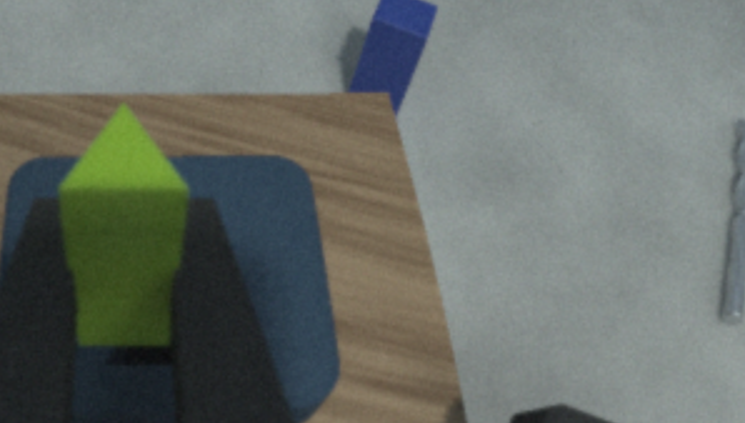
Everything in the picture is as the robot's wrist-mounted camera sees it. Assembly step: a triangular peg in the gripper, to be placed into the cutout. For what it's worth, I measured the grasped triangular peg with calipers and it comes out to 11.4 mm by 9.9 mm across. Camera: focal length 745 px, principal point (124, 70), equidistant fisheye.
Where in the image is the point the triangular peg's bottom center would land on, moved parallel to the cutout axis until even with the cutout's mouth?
(124, 338)

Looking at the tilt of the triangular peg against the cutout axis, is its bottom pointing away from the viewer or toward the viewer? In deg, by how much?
0 deg

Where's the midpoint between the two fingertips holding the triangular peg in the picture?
(123, 220)

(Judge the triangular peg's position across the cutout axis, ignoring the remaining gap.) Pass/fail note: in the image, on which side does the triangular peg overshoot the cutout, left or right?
Left

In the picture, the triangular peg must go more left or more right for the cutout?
More right

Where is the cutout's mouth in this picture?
(147, 342)

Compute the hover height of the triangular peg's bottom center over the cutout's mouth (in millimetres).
5.7

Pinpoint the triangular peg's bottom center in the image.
(123, 322)

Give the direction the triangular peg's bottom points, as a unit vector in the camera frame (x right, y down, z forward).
[0.00, 0.68, 0.74]
